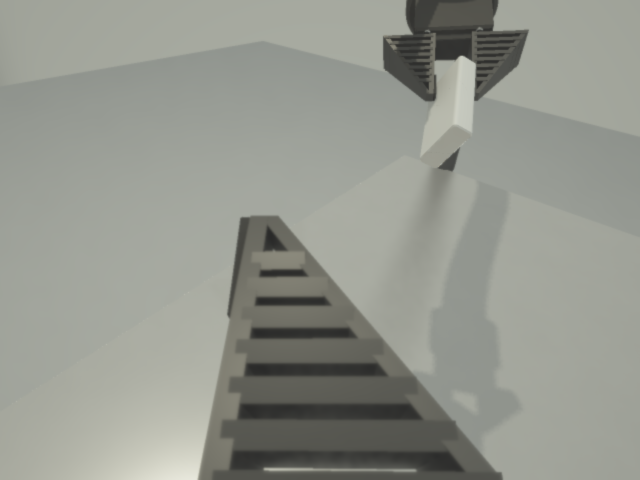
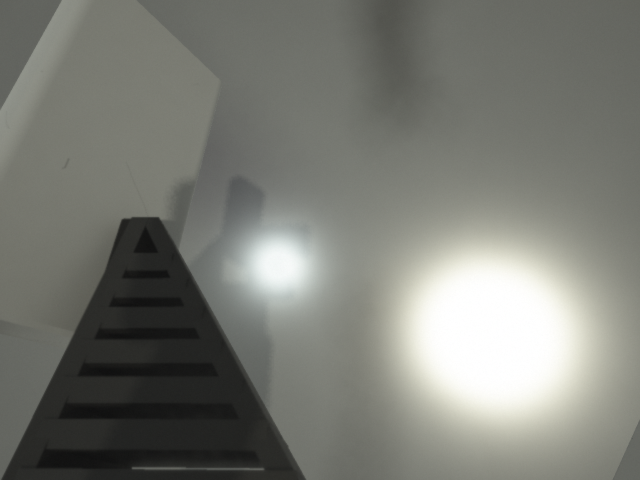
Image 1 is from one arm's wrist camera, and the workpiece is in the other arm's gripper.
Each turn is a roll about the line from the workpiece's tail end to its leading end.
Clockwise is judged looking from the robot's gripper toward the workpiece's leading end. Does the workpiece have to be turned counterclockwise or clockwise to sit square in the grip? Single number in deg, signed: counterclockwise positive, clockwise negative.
-31

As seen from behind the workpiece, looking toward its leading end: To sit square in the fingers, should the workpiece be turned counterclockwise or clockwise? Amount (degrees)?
31° clockwise

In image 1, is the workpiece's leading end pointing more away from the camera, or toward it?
toward

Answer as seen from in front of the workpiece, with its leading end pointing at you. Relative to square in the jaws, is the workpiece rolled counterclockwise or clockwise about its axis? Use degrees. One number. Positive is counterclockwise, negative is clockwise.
-31
